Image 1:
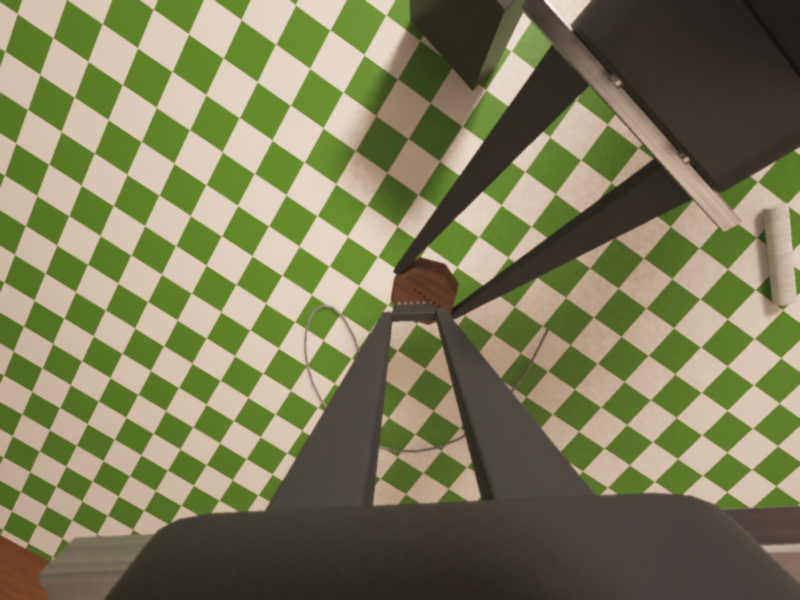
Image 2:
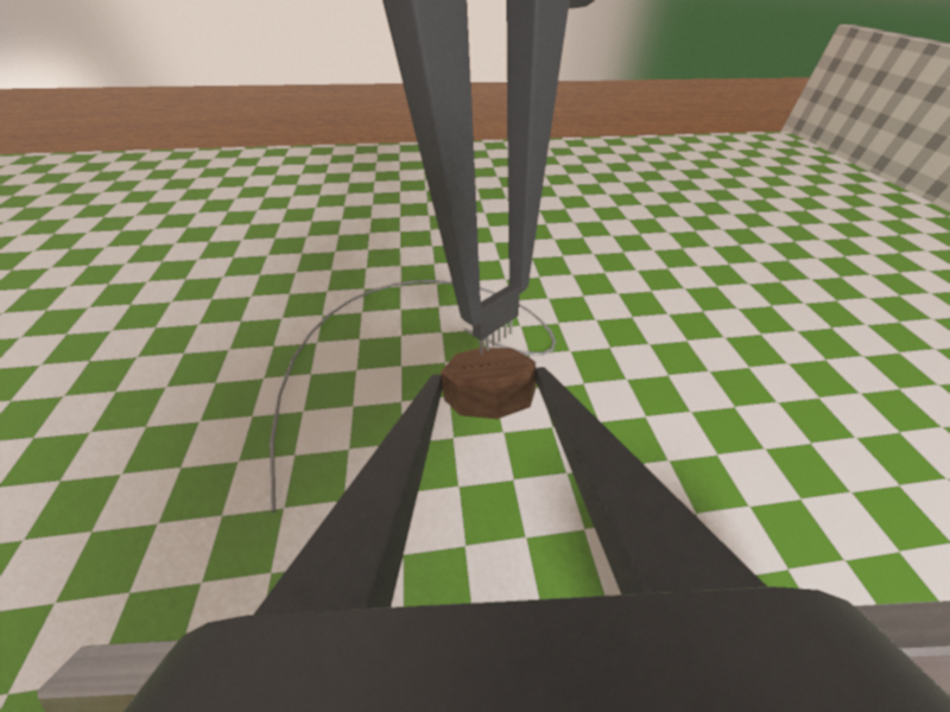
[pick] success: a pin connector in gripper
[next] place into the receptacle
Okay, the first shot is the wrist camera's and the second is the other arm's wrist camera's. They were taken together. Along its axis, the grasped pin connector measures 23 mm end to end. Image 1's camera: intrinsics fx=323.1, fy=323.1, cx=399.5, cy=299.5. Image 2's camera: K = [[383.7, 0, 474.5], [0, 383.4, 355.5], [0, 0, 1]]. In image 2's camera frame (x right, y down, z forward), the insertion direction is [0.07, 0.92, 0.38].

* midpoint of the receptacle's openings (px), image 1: (426, 298)
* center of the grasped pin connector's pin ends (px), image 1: (414, 302)
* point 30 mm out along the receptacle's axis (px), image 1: (415, 329)
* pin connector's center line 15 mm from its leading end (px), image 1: (414, 311)
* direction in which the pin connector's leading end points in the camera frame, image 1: [0.07, -0.31, 0.95]
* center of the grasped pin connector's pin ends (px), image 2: (496, 343)
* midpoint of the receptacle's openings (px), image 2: (485, 365)
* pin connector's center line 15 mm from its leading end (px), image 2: (496, 313)
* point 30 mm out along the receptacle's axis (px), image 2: (480, 294)
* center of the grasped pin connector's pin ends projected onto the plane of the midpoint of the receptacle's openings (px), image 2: (497, 362)
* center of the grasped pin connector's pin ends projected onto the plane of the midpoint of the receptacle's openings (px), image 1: (418, 294)

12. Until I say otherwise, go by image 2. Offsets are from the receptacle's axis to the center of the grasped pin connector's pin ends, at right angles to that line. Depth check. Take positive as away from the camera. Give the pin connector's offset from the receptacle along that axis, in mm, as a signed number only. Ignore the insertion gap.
+2

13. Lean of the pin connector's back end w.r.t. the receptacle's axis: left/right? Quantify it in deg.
2° right

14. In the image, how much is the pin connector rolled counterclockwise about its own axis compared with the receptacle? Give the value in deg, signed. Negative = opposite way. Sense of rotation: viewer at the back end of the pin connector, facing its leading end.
38

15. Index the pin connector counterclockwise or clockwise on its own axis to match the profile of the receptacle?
clockwise

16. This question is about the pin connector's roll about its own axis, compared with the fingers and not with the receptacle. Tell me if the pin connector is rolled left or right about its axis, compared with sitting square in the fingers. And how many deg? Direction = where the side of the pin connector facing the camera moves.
1° left

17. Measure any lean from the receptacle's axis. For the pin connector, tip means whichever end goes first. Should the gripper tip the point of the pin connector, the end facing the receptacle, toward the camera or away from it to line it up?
Toward the camera

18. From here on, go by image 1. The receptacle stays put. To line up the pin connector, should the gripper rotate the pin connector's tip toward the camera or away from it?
Rotate the tip 18° toward the camera.

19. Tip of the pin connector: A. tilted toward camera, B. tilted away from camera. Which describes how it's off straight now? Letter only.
B
